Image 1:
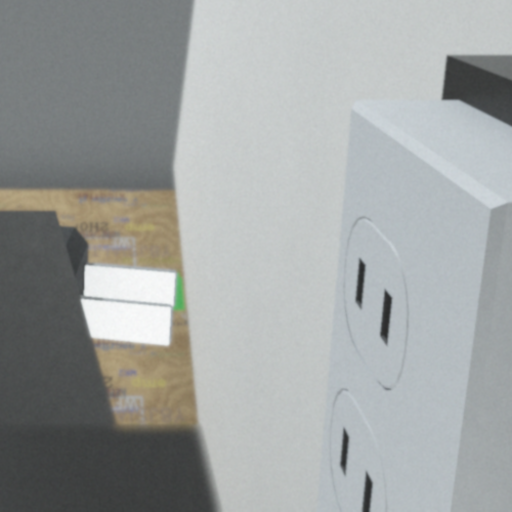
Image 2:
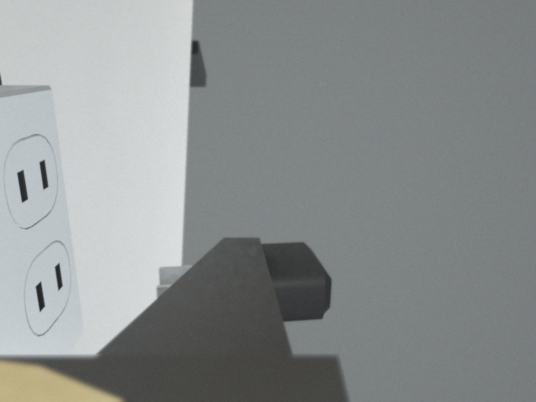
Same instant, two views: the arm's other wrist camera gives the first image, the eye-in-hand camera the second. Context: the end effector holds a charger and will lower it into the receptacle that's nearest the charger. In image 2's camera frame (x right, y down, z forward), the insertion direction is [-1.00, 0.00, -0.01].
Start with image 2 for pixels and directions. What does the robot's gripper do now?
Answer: Tilt the charger's rear end 3 degrees down in the image and 9 degrees closer to the camera, pivoting on its leading end. Shift the charger 2 mm farther from the camera. Then slide it straight in.
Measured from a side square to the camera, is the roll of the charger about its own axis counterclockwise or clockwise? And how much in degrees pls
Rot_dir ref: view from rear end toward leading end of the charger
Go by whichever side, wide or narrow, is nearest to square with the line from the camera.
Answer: 26 degrees counterclockwise
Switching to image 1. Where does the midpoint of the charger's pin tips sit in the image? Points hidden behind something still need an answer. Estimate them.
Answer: x=174, y=305
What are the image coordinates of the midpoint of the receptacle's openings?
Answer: x=372, y=299
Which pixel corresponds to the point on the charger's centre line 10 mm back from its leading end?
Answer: x=113, y=300
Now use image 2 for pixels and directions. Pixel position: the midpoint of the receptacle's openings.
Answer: x=50, y=286
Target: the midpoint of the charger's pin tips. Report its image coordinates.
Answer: x=157, y=286
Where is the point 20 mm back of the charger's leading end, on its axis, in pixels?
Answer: x=225, y=282
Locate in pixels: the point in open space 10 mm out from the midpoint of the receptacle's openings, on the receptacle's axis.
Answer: x=83, y=286
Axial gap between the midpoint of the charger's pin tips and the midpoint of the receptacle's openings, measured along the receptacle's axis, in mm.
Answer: 33 mm
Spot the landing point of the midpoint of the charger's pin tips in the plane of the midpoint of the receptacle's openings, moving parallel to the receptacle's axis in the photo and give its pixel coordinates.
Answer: x=47, y=286
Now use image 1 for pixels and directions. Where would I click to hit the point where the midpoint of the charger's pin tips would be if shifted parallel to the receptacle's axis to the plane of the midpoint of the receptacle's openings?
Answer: x=375, y=306
